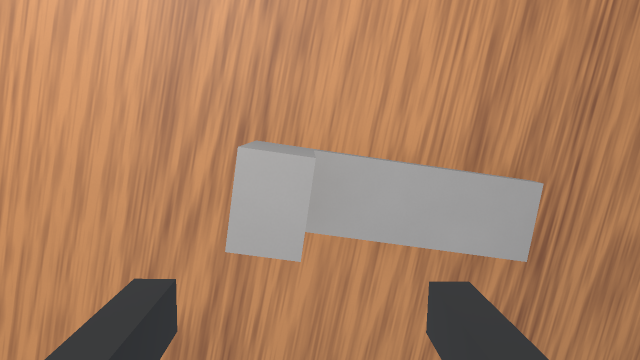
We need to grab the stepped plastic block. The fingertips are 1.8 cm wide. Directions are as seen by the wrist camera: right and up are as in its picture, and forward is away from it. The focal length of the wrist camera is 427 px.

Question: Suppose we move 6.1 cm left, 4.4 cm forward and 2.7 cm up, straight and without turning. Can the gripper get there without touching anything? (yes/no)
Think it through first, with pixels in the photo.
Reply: Path of the gripper's tip: (303, 305) to (165, 212)
Height above the table: 8.2 cm to 3.3 cm
After 5.5 cm, a finger hits the stepped plastic block at (305, 221).
Answer: no

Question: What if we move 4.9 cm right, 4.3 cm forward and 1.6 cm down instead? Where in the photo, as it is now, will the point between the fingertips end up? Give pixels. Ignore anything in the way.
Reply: (422, 314)

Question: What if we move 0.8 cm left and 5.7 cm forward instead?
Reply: (289, 268)

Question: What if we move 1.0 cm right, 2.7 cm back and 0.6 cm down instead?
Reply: (339, 358)

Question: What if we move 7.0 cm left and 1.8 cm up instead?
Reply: (87, 249)

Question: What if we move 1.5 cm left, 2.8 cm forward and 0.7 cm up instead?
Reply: (267, 265)

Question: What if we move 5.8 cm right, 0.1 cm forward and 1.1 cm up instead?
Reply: (479, 269)

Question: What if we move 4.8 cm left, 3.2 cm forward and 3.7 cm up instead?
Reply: (187, 189)

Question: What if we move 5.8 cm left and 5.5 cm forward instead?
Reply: (180, 269)
